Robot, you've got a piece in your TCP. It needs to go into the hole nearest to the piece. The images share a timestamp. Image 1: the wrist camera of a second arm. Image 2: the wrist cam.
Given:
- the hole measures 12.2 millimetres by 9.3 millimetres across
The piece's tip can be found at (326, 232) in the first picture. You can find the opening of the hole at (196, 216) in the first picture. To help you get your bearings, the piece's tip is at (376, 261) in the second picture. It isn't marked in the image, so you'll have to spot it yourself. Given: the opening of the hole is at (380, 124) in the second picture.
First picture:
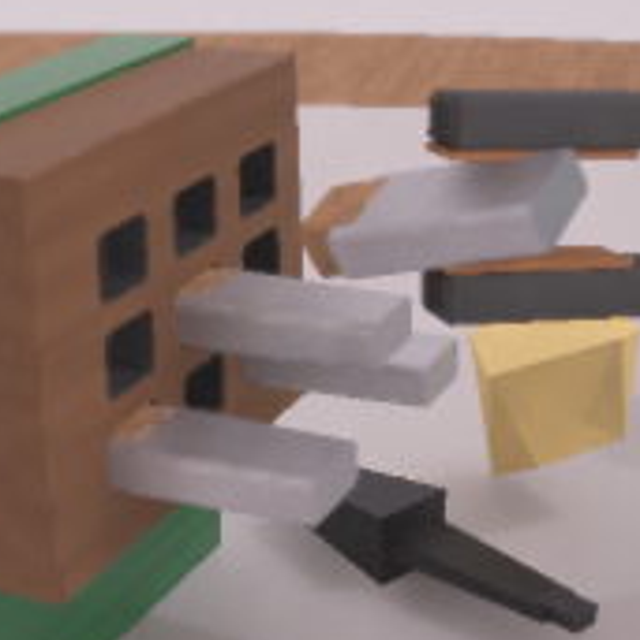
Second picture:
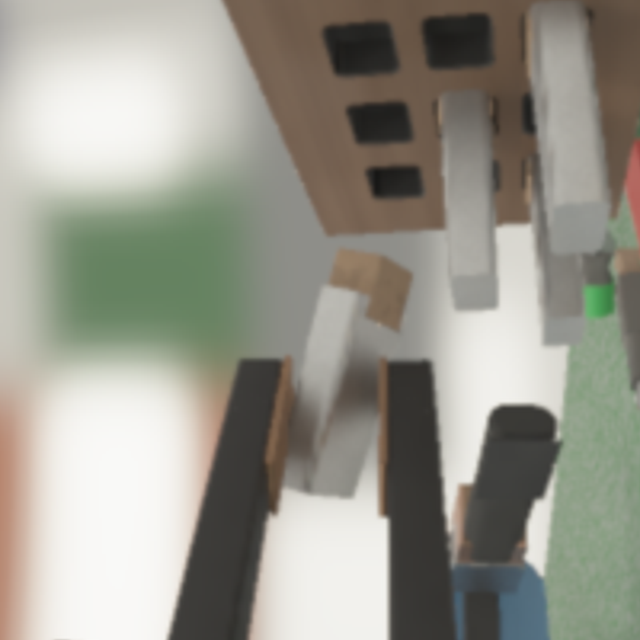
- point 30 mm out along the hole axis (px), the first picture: (392, 238)
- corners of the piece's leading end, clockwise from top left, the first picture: (332, 185), (357, 233), (321, 279), (294, 231)
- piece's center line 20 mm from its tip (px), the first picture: (449, 214)
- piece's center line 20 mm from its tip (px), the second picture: (342, 387)
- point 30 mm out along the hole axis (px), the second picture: (380, 299)
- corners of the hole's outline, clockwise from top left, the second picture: (346, 105), (405, 101), (413, 141), (358, 145)
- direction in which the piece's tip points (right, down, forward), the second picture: [0.25, -0.94, 0.24]
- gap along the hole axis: 22.1 mm
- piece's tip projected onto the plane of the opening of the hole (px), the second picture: (377, 137)
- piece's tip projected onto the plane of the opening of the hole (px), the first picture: (182, 216)
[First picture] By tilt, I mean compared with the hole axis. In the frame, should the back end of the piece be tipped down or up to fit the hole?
down
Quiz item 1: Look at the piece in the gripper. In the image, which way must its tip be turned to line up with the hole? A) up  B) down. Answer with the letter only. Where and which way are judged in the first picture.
A
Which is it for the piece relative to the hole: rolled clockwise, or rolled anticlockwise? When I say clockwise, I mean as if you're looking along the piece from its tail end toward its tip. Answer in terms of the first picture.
anticlockwise
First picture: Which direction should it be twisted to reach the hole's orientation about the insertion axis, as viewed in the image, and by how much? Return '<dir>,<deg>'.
clockwise,18
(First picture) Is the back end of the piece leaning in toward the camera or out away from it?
toward
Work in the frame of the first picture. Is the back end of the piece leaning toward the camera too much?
Yes
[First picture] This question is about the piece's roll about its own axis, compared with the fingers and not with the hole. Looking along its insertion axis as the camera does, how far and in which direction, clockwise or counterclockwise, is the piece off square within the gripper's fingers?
It's 28° counterclockwise off square in the fingers.
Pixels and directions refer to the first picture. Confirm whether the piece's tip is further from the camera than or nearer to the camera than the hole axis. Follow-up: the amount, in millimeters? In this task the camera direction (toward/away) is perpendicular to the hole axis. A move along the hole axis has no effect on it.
4.0 mm nearer
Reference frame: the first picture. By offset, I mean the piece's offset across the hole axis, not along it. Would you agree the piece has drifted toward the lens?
Yes
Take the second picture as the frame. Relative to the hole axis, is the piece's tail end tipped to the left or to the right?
left
